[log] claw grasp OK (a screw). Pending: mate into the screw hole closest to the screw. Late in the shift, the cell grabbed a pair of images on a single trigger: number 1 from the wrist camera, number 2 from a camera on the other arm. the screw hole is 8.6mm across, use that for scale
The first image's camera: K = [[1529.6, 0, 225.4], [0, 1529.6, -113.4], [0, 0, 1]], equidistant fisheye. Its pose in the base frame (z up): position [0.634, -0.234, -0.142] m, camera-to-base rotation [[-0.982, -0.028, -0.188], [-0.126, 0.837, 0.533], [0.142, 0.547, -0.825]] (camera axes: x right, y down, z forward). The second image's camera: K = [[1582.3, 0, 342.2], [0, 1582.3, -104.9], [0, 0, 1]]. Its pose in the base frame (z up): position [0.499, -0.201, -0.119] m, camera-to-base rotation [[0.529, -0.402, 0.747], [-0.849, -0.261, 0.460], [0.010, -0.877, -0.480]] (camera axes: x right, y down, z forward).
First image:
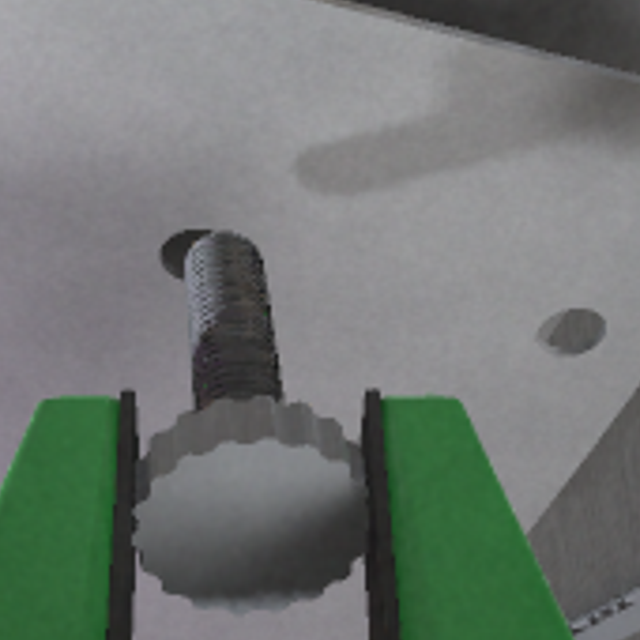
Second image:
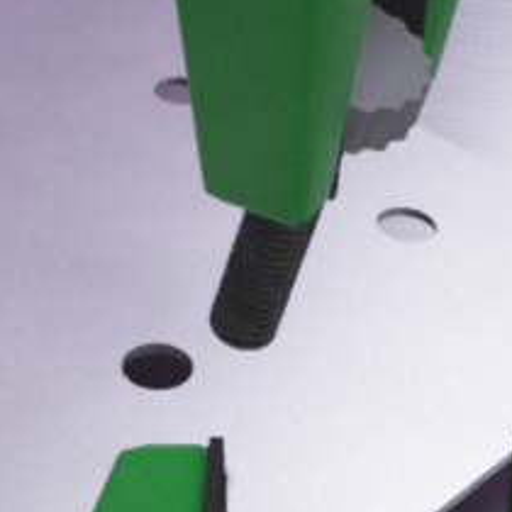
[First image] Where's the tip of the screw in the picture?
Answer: (223, 262)

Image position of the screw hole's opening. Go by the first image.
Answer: (198, 256)

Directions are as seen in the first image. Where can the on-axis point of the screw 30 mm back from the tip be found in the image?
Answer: (244, 453)

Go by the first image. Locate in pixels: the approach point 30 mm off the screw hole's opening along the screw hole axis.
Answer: (194, 470)

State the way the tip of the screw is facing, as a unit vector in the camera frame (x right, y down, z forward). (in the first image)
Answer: [-0.06, -0.32, 0.95]

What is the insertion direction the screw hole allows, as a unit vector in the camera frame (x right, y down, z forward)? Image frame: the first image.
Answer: [0.00, -0.51, 0.86]

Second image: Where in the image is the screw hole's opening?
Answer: (157, 366)

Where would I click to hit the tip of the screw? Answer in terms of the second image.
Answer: (241, 325)

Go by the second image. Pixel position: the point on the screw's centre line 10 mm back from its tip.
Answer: (264, 261)

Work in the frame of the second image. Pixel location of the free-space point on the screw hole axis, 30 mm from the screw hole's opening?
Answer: (175, 147)

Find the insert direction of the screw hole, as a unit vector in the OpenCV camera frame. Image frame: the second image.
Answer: [-0.11, 0.92, 0.38]

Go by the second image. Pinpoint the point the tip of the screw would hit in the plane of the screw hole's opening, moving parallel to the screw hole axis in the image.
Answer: (232, 415)

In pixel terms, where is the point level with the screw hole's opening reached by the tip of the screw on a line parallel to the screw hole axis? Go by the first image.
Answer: (223, 179)

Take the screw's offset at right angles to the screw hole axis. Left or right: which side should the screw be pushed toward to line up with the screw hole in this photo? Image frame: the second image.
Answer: left

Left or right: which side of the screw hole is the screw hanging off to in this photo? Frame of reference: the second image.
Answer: right

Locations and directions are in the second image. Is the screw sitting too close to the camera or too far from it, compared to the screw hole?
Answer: Too close

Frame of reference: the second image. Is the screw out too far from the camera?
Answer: No

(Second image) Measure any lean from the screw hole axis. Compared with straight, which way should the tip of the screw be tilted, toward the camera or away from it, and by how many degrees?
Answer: Toward the camera, 8.6°

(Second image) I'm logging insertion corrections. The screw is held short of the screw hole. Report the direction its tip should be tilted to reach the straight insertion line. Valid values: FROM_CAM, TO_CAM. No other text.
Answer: TO_CAM
